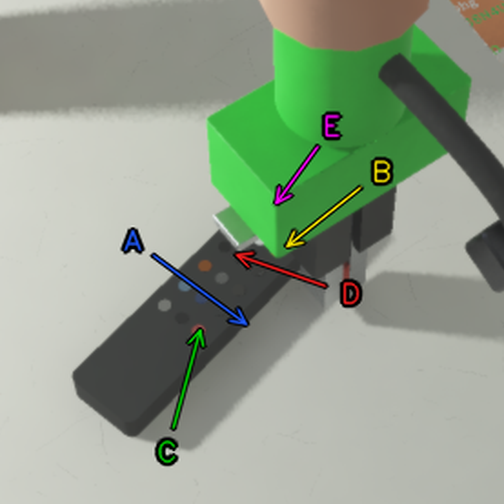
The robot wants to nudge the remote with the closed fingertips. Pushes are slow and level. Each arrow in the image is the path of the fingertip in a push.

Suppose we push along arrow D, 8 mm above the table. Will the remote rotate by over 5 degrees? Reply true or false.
true
